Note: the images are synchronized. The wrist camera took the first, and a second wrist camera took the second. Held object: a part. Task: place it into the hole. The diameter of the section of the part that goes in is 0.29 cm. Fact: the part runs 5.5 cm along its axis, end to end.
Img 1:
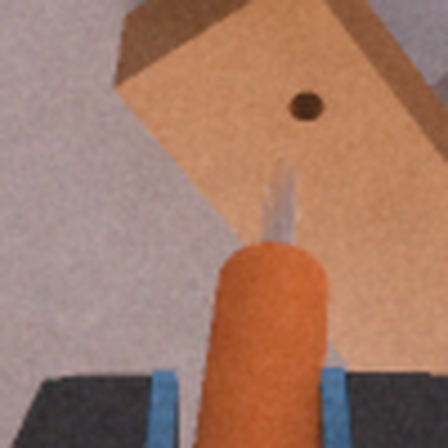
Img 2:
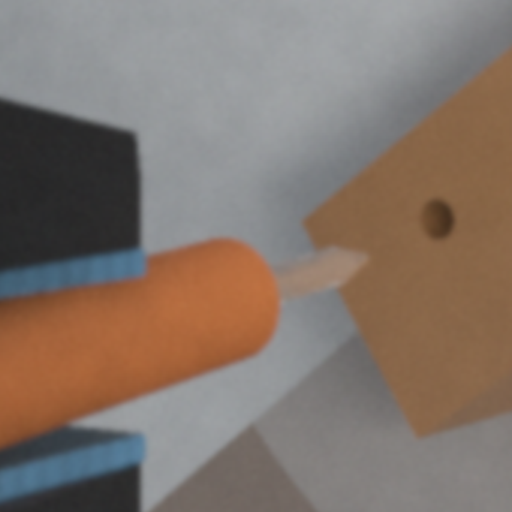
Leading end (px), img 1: (285, 153)
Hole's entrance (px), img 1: (306, 106)
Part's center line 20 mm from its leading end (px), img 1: (270, 310)
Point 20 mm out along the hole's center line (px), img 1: (316, 233)
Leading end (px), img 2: (366, 256)
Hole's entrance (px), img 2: (437, 219)
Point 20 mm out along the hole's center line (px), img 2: (275, 239)
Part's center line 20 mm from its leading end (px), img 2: (202, 307)
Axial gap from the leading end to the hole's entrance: 8.7 mm
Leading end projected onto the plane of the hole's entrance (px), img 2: (432, 246)
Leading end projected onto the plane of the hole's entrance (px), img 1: (283, 102)
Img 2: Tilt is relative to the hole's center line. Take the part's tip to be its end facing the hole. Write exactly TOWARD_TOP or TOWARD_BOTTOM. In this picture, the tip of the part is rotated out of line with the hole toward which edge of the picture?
TOWARD_TOP
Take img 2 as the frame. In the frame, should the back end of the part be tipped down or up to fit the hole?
up
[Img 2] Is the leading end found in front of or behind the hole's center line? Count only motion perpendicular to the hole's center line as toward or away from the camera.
Behind
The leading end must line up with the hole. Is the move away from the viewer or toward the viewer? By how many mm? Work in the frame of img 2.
0.8 mm toward
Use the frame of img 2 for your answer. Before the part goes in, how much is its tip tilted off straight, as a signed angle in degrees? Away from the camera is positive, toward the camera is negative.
+3°
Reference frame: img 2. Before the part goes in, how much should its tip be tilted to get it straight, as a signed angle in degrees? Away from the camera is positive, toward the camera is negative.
-3°
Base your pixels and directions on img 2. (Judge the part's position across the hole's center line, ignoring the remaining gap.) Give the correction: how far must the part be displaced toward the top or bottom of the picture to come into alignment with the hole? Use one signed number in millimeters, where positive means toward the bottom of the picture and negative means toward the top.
-2.1 mm
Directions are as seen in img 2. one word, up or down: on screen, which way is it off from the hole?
down
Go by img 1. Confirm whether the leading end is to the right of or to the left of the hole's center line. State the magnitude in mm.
2.2 mm left
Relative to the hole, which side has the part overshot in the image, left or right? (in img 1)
Left
